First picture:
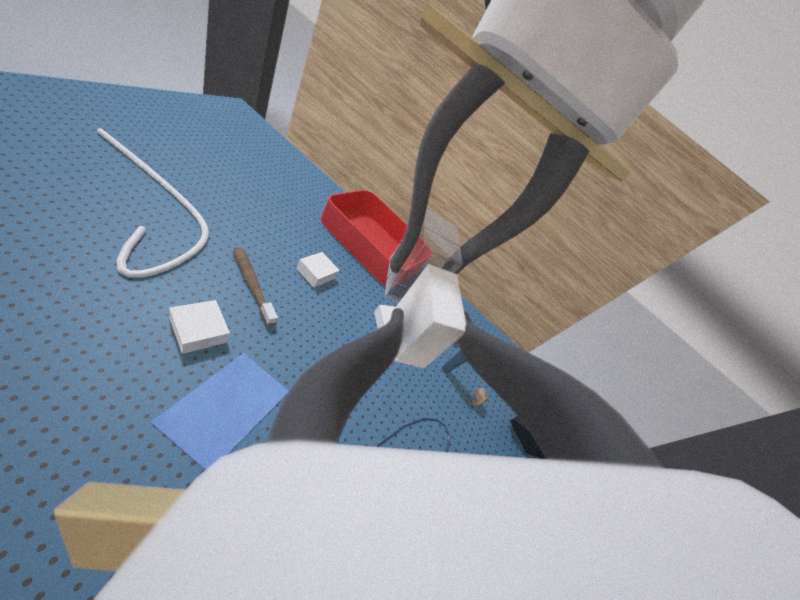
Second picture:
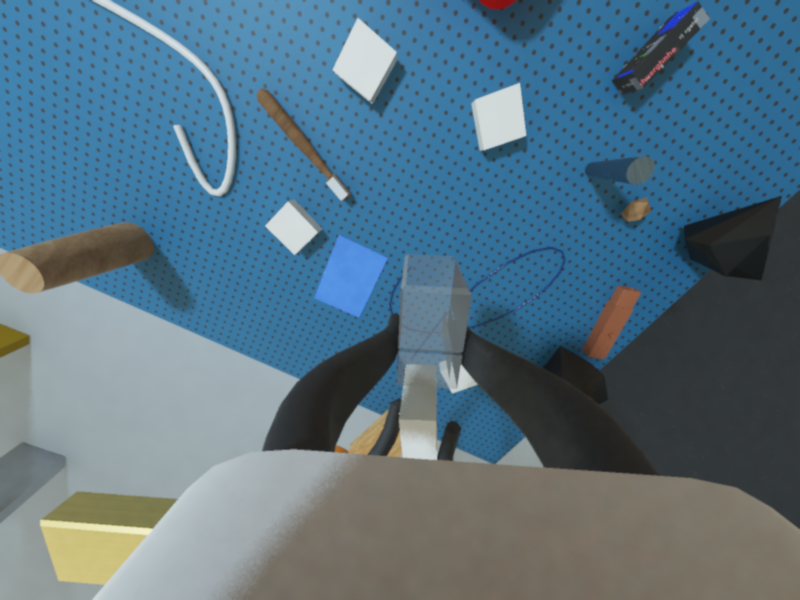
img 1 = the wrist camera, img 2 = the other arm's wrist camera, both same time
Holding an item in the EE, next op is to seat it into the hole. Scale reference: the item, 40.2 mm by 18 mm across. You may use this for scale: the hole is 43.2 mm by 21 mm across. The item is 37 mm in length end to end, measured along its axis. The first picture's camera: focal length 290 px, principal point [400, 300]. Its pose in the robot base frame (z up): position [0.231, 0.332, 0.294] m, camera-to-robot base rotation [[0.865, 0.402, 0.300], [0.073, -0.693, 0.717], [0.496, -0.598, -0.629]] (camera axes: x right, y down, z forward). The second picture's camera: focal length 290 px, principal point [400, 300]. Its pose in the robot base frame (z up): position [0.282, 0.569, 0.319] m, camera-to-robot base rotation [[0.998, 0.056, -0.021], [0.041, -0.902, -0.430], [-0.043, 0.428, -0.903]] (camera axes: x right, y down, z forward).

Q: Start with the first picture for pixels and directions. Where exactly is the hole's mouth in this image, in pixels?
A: [421, 281]
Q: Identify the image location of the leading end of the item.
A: [424, 291]
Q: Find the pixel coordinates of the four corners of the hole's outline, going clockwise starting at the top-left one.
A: [425, 250], [454, 265], [417, 308], [391, 296]
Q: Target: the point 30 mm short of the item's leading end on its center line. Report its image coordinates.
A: [427, 334]
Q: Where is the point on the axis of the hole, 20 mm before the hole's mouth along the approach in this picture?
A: [420, 303]
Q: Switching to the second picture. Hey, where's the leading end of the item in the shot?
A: [419, 389]
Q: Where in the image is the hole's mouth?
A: [425, 355]
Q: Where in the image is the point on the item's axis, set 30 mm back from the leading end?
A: [421, 426]
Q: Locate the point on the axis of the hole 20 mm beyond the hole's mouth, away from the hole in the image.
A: [422, 384]
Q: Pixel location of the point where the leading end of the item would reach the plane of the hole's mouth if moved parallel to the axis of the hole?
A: [421, 362]
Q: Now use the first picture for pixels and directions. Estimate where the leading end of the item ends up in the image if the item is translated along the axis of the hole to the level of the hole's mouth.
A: [424, 273]
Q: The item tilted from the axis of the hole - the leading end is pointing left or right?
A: left
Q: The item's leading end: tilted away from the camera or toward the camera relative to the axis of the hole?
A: toward
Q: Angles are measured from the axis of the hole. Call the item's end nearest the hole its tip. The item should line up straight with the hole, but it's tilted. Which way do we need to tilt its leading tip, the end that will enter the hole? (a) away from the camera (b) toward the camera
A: a
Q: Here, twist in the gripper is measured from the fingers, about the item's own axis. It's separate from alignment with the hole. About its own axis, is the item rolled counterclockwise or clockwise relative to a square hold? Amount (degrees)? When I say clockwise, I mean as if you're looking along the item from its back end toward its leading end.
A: clockwise, 25°
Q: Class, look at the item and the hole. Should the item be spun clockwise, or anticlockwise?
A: clockwise
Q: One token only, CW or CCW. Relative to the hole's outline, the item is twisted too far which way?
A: CCW
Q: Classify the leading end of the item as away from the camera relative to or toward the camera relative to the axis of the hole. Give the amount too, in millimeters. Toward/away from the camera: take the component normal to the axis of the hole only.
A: toward, 6.8 mm
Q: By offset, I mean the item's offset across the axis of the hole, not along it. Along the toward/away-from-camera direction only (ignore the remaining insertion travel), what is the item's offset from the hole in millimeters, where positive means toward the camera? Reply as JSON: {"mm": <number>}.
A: {"mm": 6.8}
